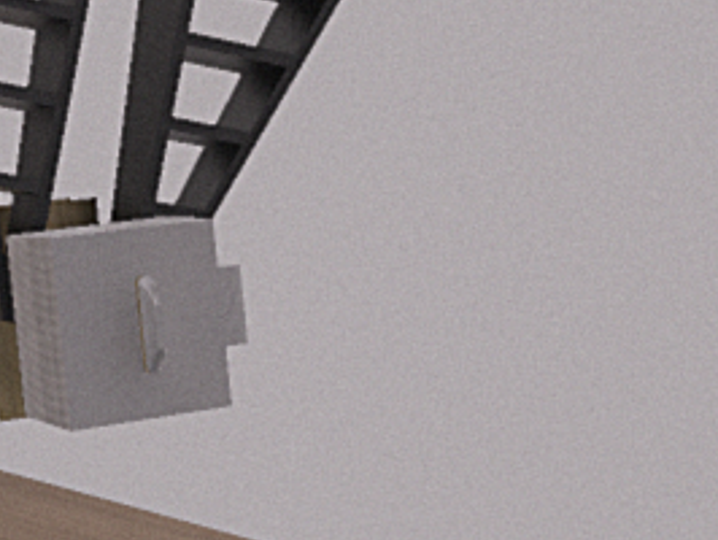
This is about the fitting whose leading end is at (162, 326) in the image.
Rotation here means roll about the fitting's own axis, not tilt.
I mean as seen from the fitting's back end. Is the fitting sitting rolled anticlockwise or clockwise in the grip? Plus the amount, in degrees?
16 degrees clockwise
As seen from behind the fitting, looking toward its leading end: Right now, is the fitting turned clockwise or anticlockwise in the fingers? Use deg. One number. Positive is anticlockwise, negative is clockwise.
-16
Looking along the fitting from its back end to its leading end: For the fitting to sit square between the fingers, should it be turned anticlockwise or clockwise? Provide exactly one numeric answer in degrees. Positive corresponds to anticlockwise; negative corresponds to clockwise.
16
